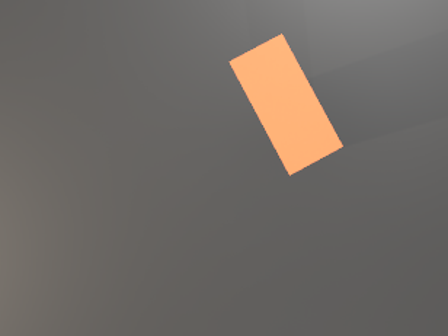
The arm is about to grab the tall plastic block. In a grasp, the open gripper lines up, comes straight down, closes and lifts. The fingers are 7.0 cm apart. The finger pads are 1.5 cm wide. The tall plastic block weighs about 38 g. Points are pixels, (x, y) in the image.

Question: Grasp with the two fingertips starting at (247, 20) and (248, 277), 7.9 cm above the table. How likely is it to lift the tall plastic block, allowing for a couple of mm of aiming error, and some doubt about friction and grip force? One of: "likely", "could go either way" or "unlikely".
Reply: could go either way
